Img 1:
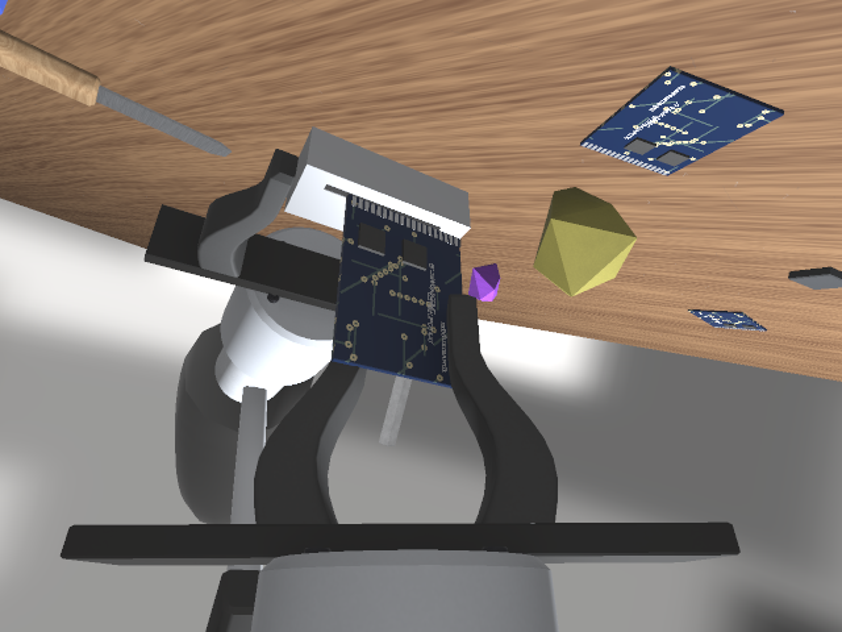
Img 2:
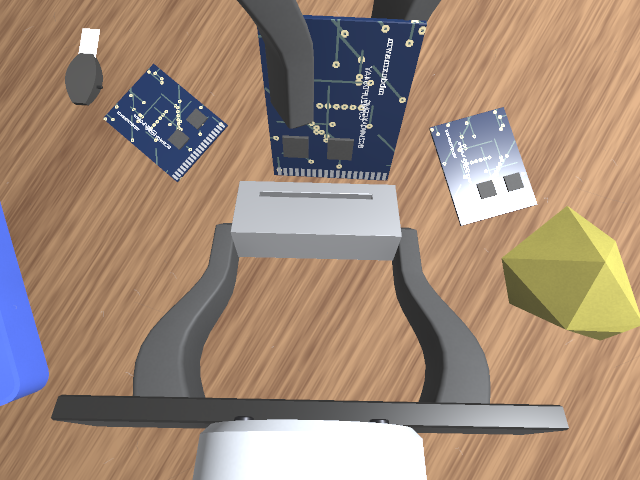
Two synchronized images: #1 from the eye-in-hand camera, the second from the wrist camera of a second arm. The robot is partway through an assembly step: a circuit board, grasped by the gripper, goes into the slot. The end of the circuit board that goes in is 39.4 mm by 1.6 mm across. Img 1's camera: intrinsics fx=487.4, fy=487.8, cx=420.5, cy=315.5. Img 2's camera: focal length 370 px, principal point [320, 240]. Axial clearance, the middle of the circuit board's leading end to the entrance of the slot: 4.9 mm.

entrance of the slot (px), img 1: [385, 209]
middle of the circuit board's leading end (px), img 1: [405, 218]
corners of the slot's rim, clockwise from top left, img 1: [326, 184], [440, 227], [437, 231], [324, 189]
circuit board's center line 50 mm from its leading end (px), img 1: [404, 366]
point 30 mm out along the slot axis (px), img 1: [382, 288]
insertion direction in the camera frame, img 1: [-0.01, -0.87, 0.50]
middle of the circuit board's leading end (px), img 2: [330, 176]
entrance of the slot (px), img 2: [315, 195]
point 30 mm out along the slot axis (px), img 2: [317, 127]
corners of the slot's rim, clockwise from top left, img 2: [259, 191], [371, 194], [372, 198], [259, 196]
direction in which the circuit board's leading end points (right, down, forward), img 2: [-0.02, 0.55, 0.84]
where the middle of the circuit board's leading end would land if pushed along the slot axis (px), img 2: [330, 186]
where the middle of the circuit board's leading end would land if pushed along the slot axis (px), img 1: [406, 206]
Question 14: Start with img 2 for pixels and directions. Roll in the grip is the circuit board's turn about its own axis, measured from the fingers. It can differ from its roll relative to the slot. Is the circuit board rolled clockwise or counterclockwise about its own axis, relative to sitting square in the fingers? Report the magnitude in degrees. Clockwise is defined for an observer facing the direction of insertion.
clockwise, 30 degrees
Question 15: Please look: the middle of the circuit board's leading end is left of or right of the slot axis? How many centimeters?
right, 0.49 cm
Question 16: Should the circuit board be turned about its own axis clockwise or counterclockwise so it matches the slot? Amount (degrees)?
counterclockwise, 2 degrees
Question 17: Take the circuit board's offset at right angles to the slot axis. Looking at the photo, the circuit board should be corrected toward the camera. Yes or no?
Yes
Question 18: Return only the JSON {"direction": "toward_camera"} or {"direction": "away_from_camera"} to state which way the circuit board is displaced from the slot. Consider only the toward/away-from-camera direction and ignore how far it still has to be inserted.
{"direction": "away_from_camera"}
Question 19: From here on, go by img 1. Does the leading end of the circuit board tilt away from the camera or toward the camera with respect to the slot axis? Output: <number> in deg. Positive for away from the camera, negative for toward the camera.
0
